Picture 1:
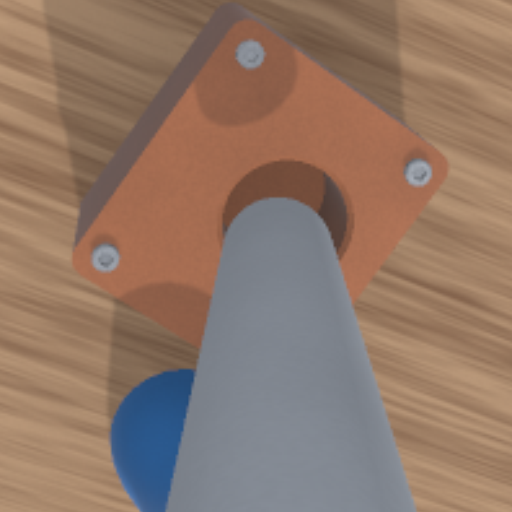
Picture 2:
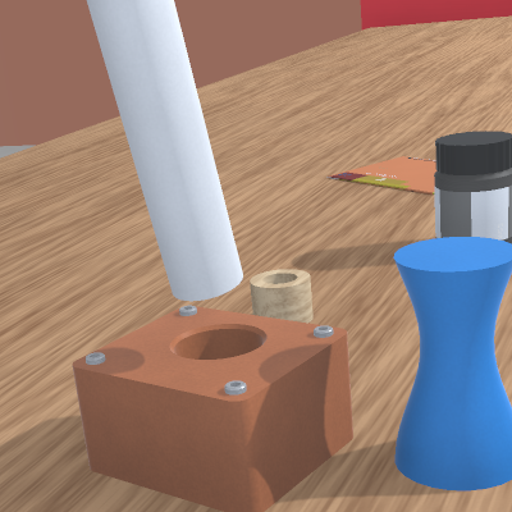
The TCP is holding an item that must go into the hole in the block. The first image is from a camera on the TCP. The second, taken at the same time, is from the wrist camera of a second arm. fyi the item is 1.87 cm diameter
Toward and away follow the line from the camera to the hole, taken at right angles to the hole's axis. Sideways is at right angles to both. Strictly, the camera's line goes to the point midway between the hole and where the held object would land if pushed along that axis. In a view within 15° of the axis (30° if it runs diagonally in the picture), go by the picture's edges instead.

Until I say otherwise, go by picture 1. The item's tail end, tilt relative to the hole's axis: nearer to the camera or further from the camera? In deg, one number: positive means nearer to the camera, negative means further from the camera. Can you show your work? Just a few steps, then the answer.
If it were straight, the item would be seen about 21° from end-on
It's seen about 12° from end-on
Its tail end leans 21 - 12 = 9° nearer to the camera, so its tip points further from the camera
So: 9

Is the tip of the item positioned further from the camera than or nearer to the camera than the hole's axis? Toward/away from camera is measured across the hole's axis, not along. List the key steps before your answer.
Picture 1: tip at [277, 252], hole at [285, 223]
Picture 2: tip at [207, 283], hole at [218, 341]
Let g be the gap along the axis, d the offset away from picture 1's camera, and s the offset to the right in picture 1
s ≈ -3.4 mm
In picture 1 it looks 3.7 mm out along the axis: 0.34 g + 0.94 d + 0.02 s = 3.7
In picture 2 it looks 15.0 mm out along the axis: 0.94 g + 0.12 d + 0.33 s = 15.0
Solving: g = 17.4 mm, d = -2.3 mm
So: Nearer

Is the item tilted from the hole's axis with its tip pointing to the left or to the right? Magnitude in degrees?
4 deg right
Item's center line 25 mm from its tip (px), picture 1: [279, 289]
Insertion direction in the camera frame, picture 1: [-0.12, -0.18, 0.98]
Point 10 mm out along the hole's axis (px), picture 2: [214, 305]
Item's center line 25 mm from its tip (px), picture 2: [182, 192]
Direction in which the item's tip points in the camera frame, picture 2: [0.25, 0.85, 0.46]
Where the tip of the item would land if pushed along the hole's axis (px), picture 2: [214, 346]
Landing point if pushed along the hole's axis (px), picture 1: [264, 220]
